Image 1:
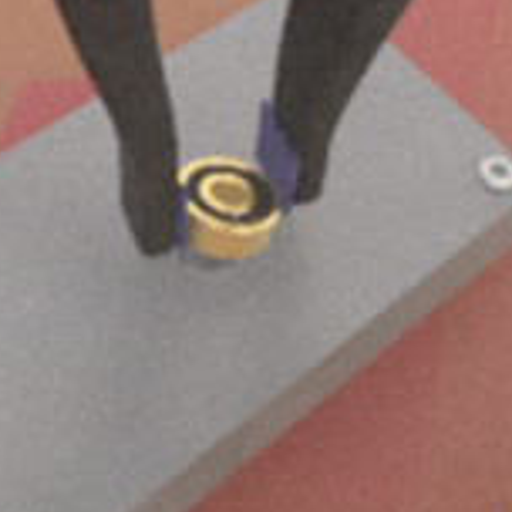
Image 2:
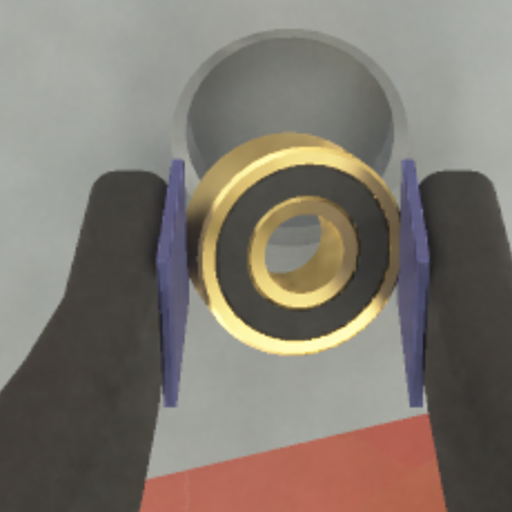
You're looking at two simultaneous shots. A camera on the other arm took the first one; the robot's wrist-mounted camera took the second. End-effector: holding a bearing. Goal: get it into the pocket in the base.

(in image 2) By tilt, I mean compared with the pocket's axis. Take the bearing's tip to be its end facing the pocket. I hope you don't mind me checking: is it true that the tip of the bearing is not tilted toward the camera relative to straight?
Yes
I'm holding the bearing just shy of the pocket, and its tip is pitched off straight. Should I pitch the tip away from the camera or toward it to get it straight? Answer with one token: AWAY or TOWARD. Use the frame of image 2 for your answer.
TOWARD
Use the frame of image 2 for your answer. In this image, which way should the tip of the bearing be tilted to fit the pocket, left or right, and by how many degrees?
Right, 16 degrees
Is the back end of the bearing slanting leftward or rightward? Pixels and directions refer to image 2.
It slants rightward.
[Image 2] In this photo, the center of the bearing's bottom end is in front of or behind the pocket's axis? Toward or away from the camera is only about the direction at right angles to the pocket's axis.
Behind
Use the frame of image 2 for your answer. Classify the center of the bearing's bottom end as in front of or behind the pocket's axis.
Behind
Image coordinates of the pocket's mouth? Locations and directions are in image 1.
(209, 216)
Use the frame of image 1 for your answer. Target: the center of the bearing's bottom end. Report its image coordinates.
(220, 220)
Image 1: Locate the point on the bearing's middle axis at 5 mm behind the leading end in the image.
(227, 195)
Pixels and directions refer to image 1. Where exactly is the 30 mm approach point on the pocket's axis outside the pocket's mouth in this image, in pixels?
(217, 106)
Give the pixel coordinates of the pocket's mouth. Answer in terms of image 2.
(289, 141)
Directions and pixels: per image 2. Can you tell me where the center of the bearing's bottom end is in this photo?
(283, 234)
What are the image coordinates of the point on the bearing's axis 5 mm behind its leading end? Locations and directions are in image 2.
(302, 252)
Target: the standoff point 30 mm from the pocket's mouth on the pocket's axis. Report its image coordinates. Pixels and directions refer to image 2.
(289, 342)
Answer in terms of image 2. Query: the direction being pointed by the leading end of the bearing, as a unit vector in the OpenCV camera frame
[-0.28, -0.29, 0.91]
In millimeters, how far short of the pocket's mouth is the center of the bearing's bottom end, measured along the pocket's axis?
6.7 mm
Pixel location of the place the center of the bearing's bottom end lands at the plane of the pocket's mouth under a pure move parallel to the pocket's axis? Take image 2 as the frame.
(284, 195)
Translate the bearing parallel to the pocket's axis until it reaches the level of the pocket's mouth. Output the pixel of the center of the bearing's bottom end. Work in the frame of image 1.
(218, 242)
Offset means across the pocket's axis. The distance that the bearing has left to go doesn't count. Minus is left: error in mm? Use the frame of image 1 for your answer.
1.7 mm
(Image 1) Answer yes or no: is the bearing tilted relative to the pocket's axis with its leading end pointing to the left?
Yes
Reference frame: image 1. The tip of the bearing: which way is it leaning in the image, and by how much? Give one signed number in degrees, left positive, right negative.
9°
